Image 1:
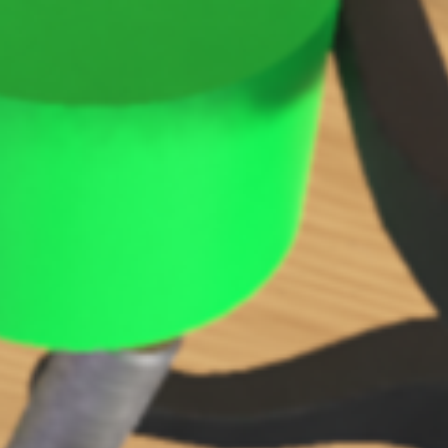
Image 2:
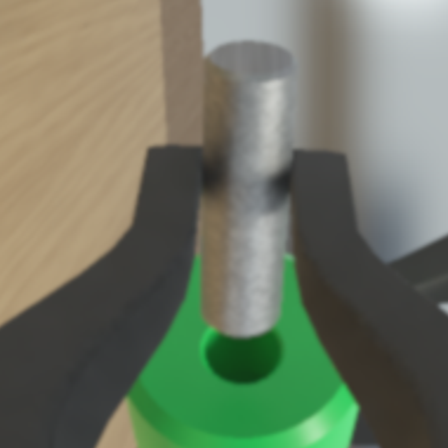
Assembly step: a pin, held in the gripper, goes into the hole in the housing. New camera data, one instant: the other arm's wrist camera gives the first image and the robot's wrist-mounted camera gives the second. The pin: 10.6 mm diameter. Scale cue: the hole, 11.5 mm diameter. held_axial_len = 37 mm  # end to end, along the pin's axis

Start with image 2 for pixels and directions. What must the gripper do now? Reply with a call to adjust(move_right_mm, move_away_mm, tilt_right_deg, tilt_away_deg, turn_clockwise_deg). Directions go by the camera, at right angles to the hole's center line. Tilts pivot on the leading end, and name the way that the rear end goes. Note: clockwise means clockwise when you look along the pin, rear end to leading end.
adjust(0.3, 3.9, -2, -17, 0)
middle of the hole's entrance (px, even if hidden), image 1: [98, 197]
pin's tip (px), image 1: [134, 316]
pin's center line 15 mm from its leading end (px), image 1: [82, 410]
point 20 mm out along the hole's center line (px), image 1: [91, 345]
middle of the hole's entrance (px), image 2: [242, 348]
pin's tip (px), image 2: [240, 313]
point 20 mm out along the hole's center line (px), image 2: [242, 271]
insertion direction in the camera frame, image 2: [-0.02, 0.68, 0.73]
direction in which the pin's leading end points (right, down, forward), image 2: [-0.05, 0.87, 0.50]
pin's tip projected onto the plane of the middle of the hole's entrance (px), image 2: [240, 371]
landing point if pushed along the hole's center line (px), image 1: [143, 196]
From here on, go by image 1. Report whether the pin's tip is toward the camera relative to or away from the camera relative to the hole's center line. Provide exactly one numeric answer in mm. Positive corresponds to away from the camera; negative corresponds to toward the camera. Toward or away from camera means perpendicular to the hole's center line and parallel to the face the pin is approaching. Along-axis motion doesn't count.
0
